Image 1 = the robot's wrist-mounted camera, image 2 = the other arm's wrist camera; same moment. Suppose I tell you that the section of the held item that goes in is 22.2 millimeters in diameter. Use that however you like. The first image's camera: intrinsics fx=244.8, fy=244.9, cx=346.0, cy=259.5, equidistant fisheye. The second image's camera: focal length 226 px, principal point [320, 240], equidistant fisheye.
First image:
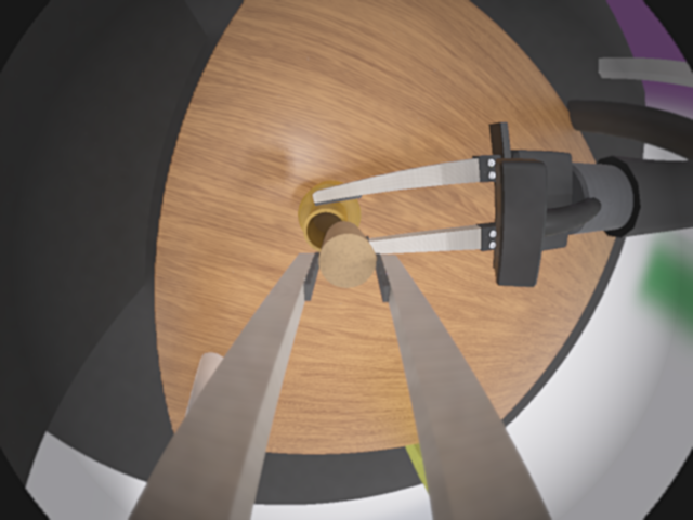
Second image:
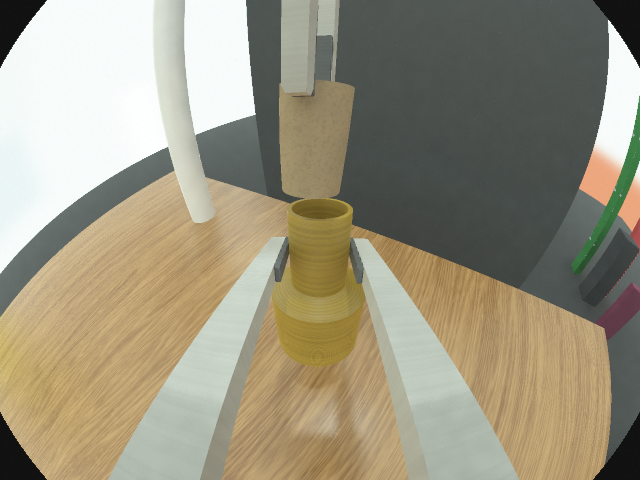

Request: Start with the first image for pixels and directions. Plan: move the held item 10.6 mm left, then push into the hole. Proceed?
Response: No. Tilt the held item's back end 3° to the far side, pivoting on its tip. Then make that move, and slide it straight in.
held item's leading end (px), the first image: [344, 239]
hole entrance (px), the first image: [325, 231]
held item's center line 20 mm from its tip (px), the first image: [345, 250]
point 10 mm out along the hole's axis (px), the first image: [324, 236]
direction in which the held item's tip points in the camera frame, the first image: [-0.05, -0.34, 0.94]
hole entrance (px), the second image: [320, 207]
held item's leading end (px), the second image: [310, 188]
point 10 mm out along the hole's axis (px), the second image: [320, 183]
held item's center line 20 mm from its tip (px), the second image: [314, 131]
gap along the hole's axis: 10.8 mm
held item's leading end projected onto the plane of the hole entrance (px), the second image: [310, 217]
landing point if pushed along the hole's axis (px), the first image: [344, 233]
